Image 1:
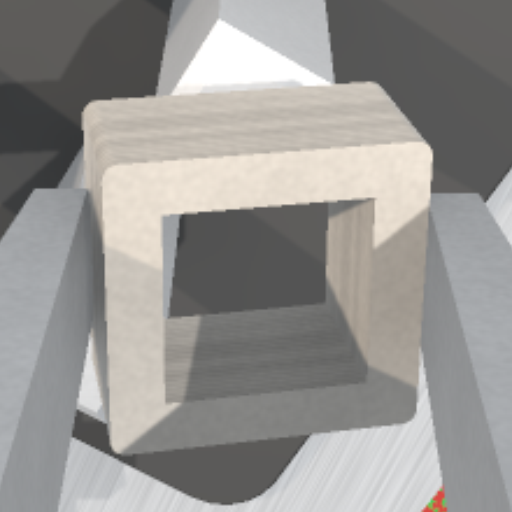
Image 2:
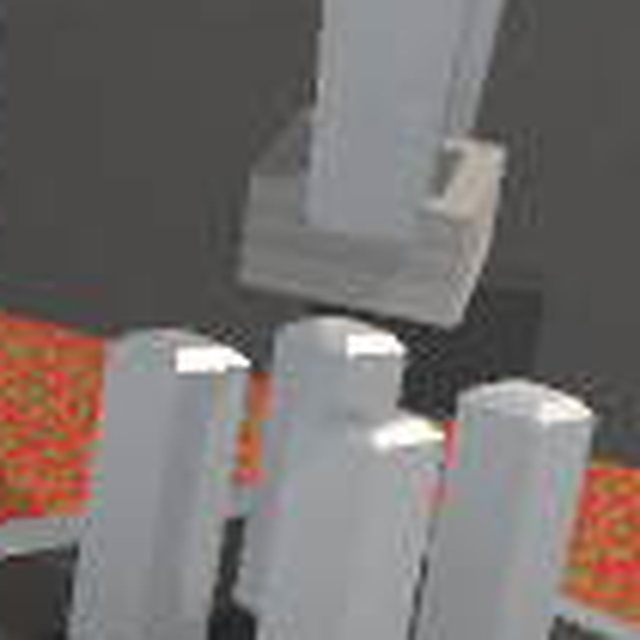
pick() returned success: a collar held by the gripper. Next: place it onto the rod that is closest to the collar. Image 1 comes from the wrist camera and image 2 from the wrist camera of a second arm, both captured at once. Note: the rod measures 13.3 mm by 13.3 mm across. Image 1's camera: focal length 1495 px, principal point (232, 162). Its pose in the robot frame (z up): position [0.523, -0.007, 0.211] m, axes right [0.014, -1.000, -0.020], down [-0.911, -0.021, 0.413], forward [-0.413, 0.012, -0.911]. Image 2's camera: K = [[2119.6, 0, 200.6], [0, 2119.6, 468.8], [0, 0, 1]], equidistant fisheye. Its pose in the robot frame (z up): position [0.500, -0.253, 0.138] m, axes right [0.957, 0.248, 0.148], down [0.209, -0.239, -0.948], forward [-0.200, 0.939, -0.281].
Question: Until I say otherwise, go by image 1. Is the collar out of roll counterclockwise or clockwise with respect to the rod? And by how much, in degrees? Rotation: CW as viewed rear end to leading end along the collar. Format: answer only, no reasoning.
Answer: Counterclockwise, 31°

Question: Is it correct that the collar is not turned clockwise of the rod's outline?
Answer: Yes

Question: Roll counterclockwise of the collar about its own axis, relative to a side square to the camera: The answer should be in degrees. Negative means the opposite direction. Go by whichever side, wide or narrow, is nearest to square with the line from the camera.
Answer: -22

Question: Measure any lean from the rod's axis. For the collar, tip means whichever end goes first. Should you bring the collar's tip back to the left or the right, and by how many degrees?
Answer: The right, 12°

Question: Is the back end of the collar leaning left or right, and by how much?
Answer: Right, 12°

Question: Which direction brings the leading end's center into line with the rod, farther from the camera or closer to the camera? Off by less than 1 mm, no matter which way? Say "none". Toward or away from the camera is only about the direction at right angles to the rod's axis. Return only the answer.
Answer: Closer

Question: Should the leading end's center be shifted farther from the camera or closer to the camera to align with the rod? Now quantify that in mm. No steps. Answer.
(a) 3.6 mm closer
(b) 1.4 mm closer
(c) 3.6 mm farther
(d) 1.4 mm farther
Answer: a

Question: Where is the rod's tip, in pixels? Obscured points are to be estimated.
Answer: (241, 114)

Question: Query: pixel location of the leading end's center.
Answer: (234, 227)

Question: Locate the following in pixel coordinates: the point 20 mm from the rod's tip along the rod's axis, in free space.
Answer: (238, 204)

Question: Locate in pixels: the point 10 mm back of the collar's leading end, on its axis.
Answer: (258, 280)

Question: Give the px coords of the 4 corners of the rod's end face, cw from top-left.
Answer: (225, 52), (307, 99), (257, 173), (176, 128)

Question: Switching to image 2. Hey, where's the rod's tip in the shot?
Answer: (372, 411)

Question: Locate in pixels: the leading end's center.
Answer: (367, 266)

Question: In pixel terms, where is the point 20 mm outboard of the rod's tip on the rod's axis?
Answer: (400, 251)

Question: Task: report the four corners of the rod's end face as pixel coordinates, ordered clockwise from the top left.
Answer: (318, 403), (367, 398), (425, 419), (376, 426)

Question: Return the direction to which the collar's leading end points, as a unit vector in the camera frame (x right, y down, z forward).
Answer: [-0.10, 0.87, 0.48]

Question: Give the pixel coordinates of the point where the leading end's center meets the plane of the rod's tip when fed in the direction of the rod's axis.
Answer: (343, 405)

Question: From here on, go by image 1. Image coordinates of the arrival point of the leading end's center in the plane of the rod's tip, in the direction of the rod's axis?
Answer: (237, 148)
